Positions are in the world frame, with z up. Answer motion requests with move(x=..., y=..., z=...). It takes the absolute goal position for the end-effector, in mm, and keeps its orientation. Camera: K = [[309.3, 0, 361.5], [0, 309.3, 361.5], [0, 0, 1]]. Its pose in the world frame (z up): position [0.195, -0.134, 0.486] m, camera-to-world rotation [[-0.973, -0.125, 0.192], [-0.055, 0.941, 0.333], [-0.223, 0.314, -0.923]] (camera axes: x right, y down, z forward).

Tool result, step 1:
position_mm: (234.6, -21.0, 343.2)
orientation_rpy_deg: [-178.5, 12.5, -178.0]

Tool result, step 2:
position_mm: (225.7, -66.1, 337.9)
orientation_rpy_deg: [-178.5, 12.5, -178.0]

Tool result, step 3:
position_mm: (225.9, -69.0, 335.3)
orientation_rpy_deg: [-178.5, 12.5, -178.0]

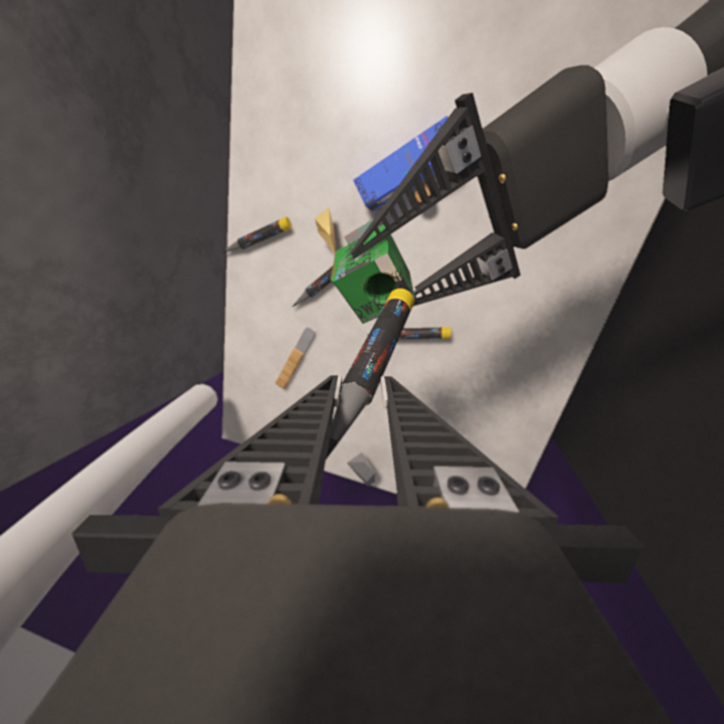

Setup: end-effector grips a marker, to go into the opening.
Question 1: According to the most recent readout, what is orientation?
[-178.5, 12.5, -178.0]
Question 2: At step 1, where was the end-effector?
(234.6, -21.0, 343.2)
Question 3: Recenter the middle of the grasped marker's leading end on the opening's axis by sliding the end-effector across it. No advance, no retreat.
move(x=240.0, y=-73.2, z=340.8)
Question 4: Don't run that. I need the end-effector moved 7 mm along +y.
move(x=225.9, y=-62.0, z=335.3)
